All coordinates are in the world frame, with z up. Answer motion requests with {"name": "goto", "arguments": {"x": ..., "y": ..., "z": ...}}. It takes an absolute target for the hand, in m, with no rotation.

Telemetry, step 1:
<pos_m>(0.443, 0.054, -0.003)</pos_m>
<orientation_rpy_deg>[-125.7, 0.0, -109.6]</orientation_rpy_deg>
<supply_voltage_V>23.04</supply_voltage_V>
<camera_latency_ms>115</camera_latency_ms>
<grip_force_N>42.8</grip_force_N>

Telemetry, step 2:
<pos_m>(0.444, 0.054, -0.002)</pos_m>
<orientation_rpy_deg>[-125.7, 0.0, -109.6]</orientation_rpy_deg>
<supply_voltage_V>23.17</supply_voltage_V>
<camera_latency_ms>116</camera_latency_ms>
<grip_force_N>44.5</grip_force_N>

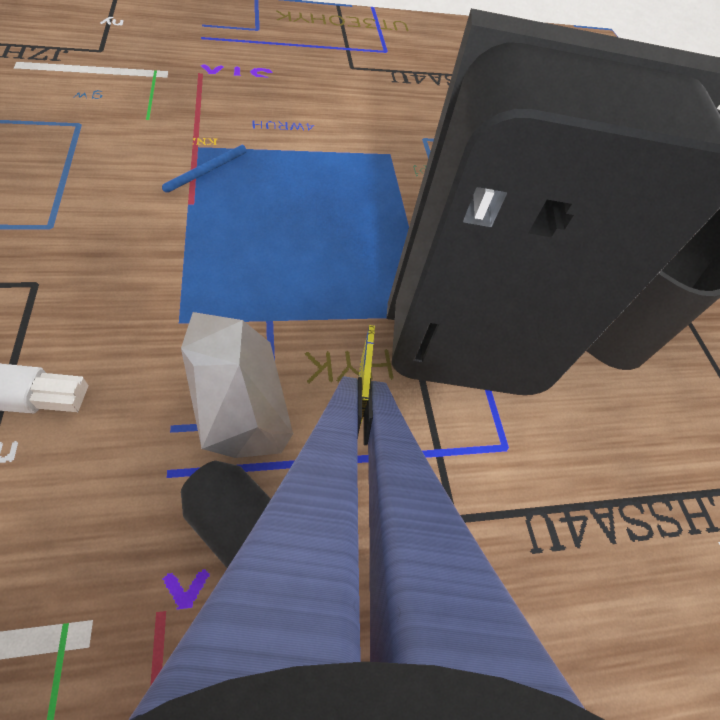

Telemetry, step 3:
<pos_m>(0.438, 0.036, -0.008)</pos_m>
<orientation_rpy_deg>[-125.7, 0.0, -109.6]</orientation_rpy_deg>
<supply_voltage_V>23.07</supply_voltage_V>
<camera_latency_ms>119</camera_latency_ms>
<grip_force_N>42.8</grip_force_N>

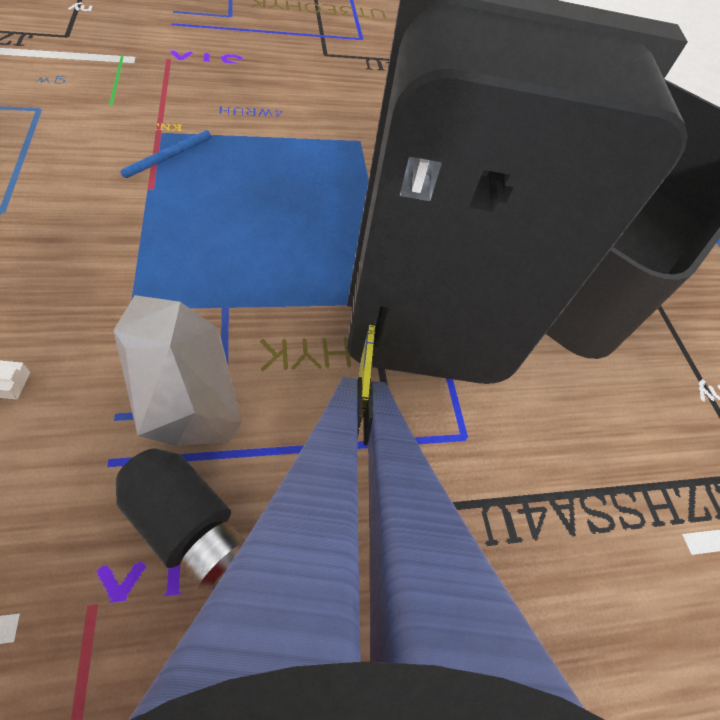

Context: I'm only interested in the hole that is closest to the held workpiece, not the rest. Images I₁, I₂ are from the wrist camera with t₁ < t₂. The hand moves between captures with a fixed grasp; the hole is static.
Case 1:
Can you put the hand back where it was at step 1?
{"name": "goto", "arguments": {"x": 0.443, "y": 0.054, "z": -0.003}}

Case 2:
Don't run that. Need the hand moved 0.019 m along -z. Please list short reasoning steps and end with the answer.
Now at (0.438, 0.036, -0.008)
Move by (0.000, 0.000, -0.019)
x: 0.438 + 0.000 = 0.438
y: 0.036 + 0.000 = 0.036
z: -0.008 - 0.019 = -0.027
Final answer: {"name": "goto", "arguments": {"x": 0.438, "y": 0.036, "z": -0.027}}
